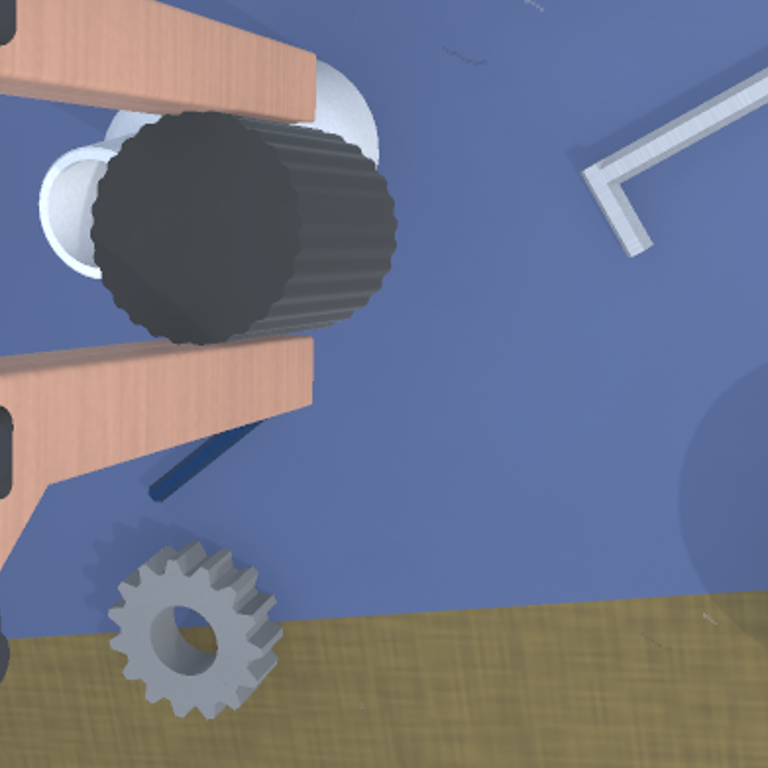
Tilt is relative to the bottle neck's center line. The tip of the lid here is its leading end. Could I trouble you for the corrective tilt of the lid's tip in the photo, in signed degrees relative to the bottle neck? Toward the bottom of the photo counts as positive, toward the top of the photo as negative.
-11°

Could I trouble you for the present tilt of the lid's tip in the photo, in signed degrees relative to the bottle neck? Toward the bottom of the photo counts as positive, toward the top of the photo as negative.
+11°

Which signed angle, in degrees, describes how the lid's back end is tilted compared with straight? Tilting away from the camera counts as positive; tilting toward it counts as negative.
-5°

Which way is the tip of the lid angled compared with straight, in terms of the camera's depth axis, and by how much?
Away from the camera, 5°

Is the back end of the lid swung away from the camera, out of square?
No

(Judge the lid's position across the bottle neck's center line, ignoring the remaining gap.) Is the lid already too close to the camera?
Yes
